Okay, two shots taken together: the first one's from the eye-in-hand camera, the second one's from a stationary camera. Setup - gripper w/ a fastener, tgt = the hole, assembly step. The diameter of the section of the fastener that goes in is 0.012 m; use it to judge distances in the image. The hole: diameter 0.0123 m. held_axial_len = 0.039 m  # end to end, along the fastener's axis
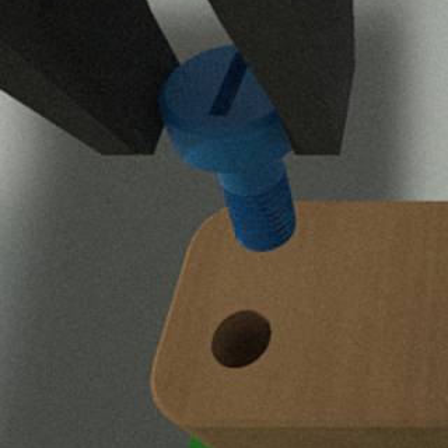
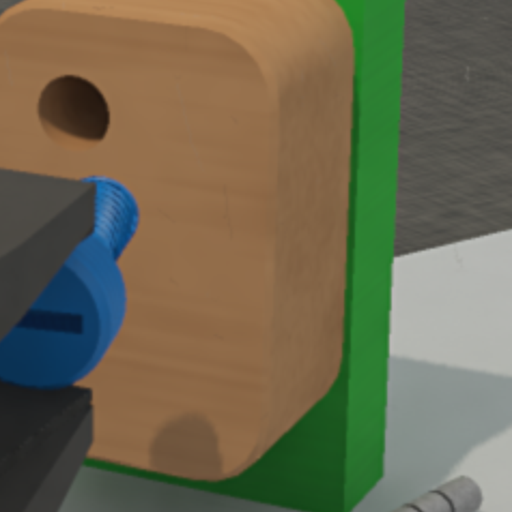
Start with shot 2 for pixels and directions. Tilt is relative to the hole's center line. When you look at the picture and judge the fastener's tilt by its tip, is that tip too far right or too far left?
The tip is too far left.

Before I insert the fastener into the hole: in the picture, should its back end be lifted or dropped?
Lifted

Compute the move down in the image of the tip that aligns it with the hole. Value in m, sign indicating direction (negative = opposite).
-0.0074
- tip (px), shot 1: [266, 228]
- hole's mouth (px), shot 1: [241, 338]
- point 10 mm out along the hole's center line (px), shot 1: [227, 320]
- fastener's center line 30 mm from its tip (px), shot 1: [240, 122]
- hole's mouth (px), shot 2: [73, 113]
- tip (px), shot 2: [101, 211]
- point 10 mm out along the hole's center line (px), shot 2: [45, 130]
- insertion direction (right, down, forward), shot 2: [0.50, -0.26, 0.83]
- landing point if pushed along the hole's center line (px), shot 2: [158, 172]
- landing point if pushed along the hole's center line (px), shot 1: [290, 273]

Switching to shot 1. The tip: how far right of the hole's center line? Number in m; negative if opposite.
0.0077
